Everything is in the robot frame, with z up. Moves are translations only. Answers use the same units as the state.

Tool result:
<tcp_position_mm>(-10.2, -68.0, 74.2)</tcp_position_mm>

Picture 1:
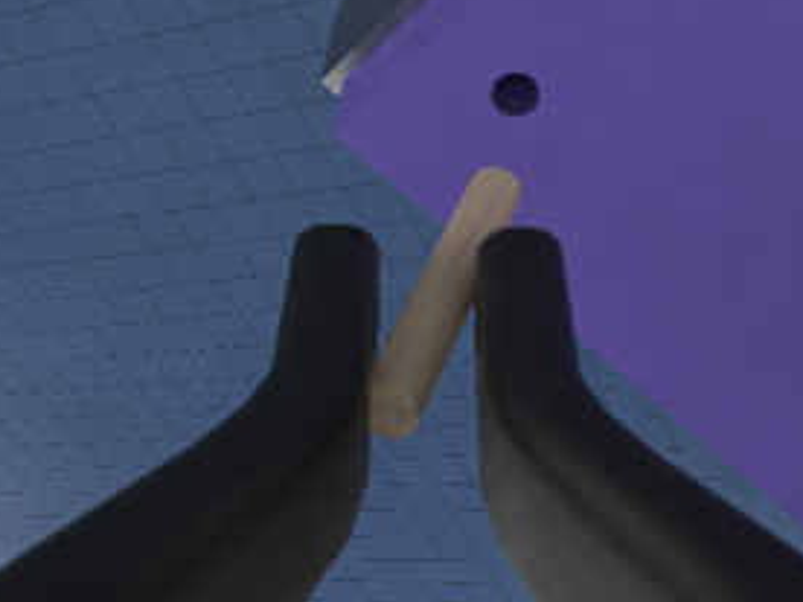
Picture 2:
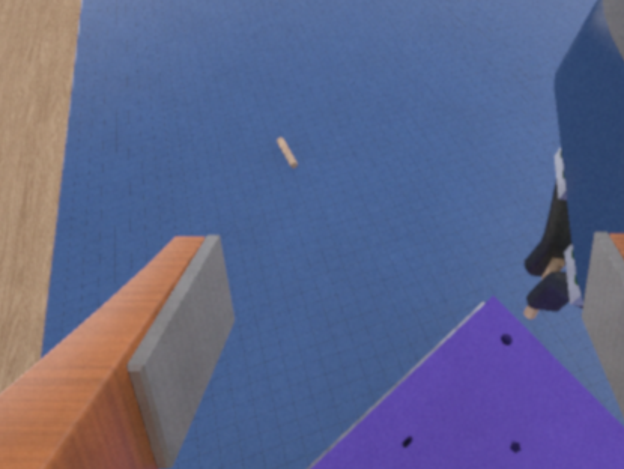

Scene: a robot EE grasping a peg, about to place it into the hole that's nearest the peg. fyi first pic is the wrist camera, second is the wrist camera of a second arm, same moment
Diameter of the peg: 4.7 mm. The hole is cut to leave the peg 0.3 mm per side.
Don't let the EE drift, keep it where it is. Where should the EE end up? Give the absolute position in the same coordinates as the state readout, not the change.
(-10.2, -68.0, 74.2)
